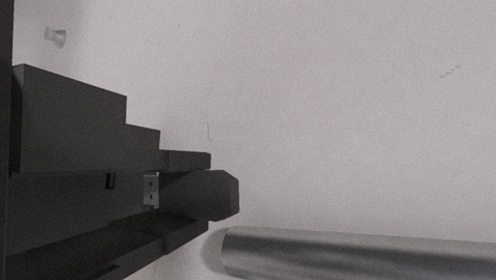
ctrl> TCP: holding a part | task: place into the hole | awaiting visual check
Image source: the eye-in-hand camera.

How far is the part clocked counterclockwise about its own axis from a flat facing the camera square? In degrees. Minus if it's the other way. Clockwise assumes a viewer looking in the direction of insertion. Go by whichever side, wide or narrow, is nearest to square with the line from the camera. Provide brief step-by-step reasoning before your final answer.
Across its tip, its midline runs from (147, 175) to (147, 203)
Square to the camera, that would run from (148, 175) to (145, 203)
So it's rolled about 8° counterclockwise
Final answer: 8

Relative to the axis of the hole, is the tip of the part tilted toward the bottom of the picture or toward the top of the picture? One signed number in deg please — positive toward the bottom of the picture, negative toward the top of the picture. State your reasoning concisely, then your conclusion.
Tip at (147, 189)
30 mm back along its center line: (197, 193)
If it were straight, that would be at (198, 199)
The difference has a component of 5.7 px toward the top of the picture
At about 2.86 px/mm, that's 5.7 / 2.86 = 2.0 mm
Its tail end leans asin(2.0 / 30) = 4° that way, so its tip points toward the bottom of the picture
Final answer: 4

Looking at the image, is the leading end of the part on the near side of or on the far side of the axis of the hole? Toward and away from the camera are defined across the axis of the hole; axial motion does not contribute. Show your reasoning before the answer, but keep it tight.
Tip at (147, 189), hole at (111, 176)
Gap along the axis ≈ 16.1 mm
Pushed straight in, it lands at (126, 185)
Its miss has a component of 17.5 px to the far side
Scale that way ≈ 1.89 px/mm
Offset = 17.5 / 1.89 = 9.3 mm
Final answer: far side
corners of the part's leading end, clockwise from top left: (143, 175), (151, 175), (151, 202), (143, 203)
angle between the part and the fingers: 73 degrees
